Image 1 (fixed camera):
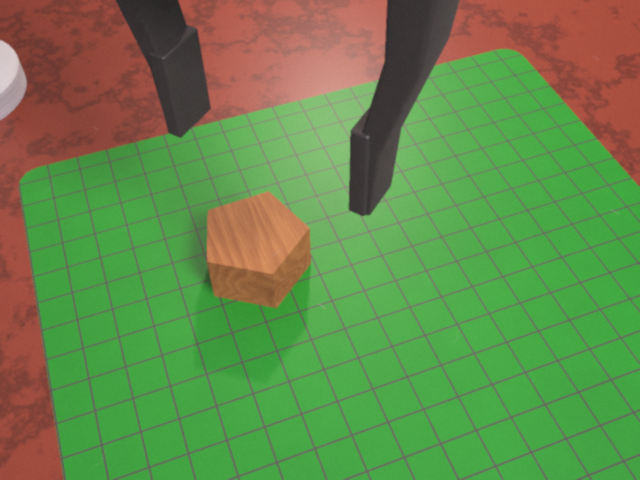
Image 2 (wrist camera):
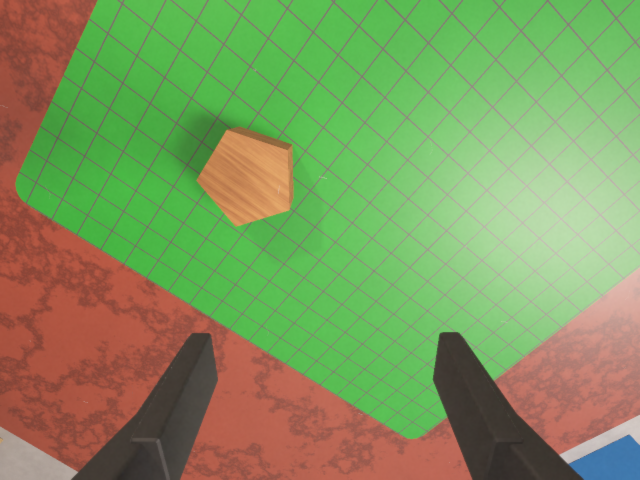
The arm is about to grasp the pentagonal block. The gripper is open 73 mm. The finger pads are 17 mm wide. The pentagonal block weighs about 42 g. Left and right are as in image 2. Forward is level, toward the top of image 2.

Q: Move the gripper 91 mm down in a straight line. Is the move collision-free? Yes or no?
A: Yes
